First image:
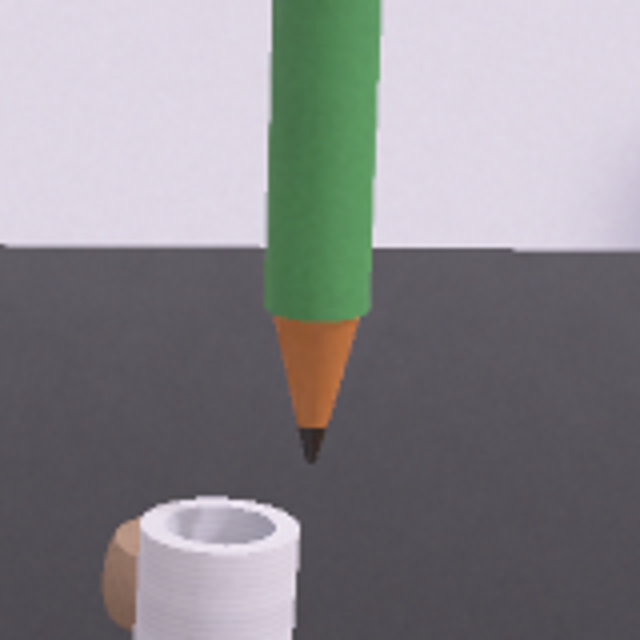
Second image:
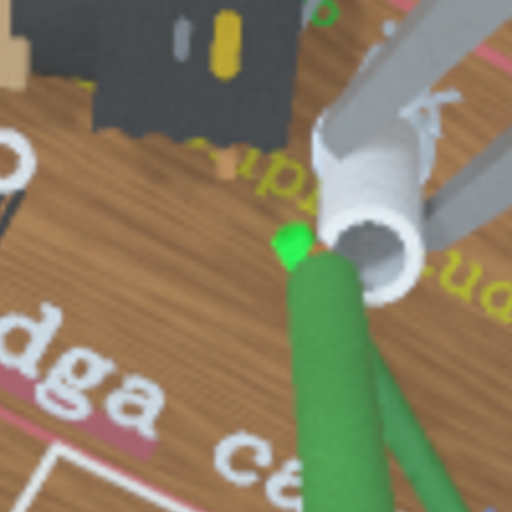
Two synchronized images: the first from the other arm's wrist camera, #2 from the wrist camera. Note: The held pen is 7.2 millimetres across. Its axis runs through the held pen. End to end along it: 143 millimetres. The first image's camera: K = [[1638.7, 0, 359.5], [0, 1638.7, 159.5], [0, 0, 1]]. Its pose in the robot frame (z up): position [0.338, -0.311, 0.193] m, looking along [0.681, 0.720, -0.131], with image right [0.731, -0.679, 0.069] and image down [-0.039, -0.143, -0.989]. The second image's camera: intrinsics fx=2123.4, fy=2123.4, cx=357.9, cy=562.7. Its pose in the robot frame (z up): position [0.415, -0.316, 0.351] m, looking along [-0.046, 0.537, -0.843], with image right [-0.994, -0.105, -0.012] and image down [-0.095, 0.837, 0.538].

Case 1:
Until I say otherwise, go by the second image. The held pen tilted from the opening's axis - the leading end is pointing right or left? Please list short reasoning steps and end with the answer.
Leading end at (319, 241)
50 mm back along its center line: (346, 488)
If it were straight, that would be at (297, 503)
The difference has a component of 48.3 px right
At about 12.68 px/mm, that's 48.3 / 12.68 = 3.8 mm
Its rear end leans asin(3.8 / 50) = 4° that way, so its leading end points left
Final answer: Left
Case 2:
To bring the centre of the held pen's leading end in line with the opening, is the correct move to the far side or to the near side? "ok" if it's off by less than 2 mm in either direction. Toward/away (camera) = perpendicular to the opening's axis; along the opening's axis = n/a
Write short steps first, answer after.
The second image: leading end at (319, 241), opening at (368, 256)
The first image: leading end at (311, 461), opening at (220, 524)
Let g be the gap along the axis, d the offset away from the second image's camera, and s the offset to the right in the second image
s ≈ -5.0 mm
In the second image it looks -1.3 mm out along the axis: 0.42 g + 0.91 d + 0.03 s = -1.3
In the first image it looks 4.6 mm out along the axis: 0.94 g + 0.25 d - 0.23 s = 4.6
Solving: g = 4.6 mm, d = -3.4 mm
Final answer: Far side
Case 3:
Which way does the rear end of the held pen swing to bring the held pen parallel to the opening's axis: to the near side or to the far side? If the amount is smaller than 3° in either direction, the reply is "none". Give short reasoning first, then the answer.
If it were straight, the held pen would be seen about 24° from end-on
It's seen about 23° from end-on
Its rear end leans 24 - 23 = 1° to the near side, so its leading end points to the far side
Final answer: none
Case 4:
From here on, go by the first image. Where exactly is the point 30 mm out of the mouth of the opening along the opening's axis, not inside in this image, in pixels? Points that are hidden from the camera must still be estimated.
(247, 92)
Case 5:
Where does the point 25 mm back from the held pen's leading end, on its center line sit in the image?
(323, 106)
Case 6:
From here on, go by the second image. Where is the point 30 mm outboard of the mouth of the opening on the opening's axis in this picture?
(363, 397)
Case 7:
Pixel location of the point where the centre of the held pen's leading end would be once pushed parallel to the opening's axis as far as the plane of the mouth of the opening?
(321, 222)
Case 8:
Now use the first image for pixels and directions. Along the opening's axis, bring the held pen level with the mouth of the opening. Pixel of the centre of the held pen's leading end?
(306, 524)
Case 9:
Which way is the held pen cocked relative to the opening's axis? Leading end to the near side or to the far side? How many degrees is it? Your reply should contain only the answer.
Far side, 4°
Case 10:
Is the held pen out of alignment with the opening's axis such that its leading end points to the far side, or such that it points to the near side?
Far side
